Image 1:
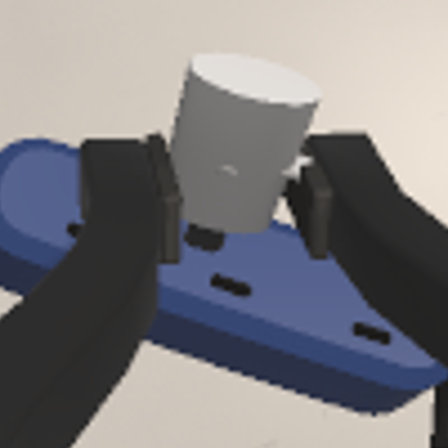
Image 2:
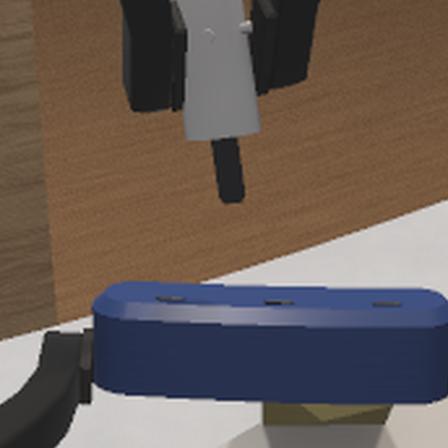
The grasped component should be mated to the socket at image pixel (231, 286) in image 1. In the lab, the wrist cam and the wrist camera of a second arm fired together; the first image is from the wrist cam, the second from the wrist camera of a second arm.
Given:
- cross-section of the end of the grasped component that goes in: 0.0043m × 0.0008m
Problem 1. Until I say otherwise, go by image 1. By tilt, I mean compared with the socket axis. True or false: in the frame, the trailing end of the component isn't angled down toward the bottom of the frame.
True
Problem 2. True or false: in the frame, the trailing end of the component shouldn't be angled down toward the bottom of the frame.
False
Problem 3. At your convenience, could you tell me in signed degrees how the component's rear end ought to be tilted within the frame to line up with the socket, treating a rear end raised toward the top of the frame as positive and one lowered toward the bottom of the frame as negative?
-3°
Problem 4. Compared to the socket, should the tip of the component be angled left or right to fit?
Left.
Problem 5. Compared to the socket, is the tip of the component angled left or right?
Right.
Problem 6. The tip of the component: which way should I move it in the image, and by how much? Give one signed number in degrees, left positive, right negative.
8°
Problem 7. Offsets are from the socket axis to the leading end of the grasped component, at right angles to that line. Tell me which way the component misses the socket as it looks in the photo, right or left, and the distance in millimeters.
Left, 8 millimeters
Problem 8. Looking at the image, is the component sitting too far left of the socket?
Yes
